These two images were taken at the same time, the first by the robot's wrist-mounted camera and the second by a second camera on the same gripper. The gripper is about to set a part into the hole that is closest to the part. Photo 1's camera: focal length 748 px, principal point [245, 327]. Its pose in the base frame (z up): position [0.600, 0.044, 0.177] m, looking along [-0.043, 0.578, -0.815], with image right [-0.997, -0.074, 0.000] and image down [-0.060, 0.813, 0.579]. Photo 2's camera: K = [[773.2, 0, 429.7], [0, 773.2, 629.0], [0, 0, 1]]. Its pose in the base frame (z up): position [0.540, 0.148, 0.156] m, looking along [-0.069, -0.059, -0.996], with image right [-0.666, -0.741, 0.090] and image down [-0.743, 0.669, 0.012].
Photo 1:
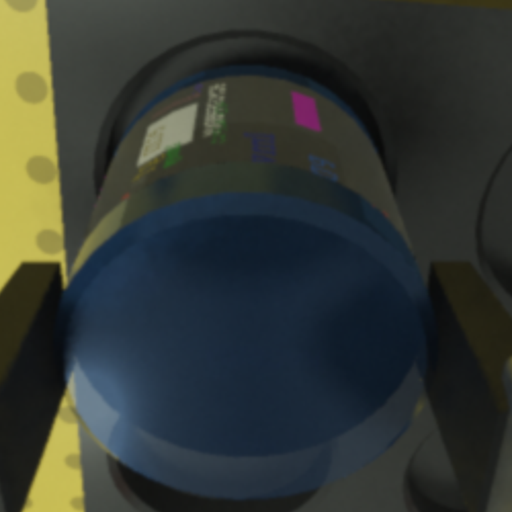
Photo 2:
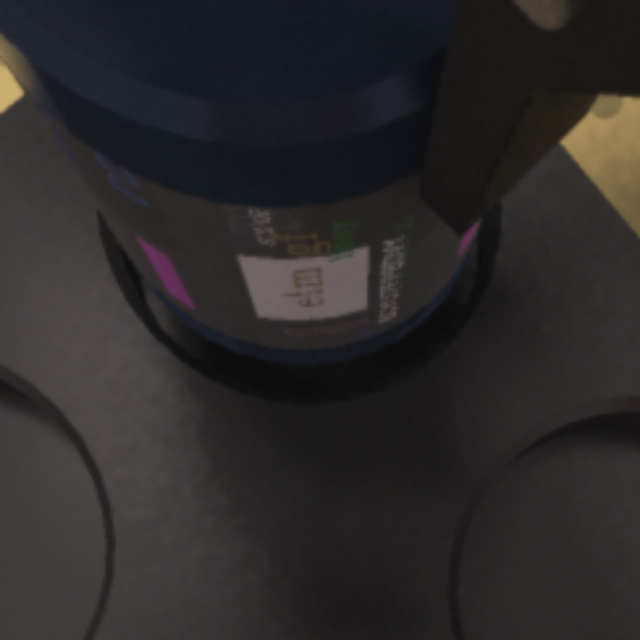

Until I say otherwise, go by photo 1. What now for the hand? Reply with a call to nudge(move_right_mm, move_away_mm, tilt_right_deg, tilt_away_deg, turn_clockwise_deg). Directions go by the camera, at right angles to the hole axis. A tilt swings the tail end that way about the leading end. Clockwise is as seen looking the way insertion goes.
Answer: nudge(-0.2, -0.2, 0, 0, 0)
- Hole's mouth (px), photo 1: [245, 187]
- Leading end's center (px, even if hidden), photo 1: [246, 199]
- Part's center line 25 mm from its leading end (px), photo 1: [246, 261]
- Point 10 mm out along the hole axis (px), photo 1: [245, 209]
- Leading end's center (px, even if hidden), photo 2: [300, 186]
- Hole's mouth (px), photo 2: [303, 202]
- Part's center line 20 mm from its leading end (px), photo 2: [288, 97]
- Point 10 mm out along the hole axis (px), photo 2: [298, 165]
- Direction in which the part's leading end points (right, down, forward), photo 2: [-0.09, -0.01, 1.00]
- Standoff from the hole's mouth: 5.1 mm
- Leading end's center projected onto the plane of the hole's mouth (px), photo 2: [303, 204]
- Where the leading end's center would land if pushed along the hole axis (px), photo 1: [246, 188]
